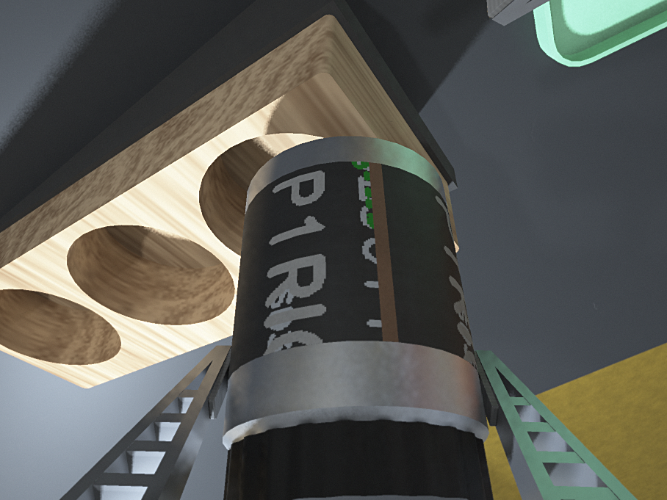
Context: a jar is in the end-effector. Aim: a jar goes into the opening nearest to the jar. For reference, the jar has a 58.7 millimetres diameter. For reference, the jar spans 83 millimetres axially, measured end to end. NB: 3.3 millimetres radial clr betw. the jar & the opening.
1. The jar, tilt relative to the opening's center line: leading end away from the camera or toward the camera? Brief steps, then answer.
If it were straight, the jar would be seen about 44° from end-on
It's seen about 52° from end-on
Its back end leans 52 - 44 = 8° away from the camera, so its leading end points toward the camera
Answer: toward

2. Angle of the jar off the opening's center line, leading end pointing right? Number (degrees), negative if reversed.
-4

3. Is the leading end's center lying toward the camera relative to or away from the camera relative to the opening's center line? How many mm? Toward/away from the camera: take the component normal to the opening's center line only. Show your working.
Leading end at (345, 201), opening at (296, 212)
Gap along the axis ≈ 9.7 mm
Pushed straight in, it lands at (345, 180)
Its miss has a component of 35.8 px toward the camera
Scale that way ≈ 2.23 px/mm
Offset = 35.8 / 2.23 = 16.1 mm
Answer: 16.1 mm toward

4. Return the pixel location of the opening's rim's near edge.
(298, 133)

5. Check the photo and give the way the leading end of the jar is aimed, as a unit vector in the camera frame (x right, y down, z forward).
[-0.02, -0.82, 0.57]
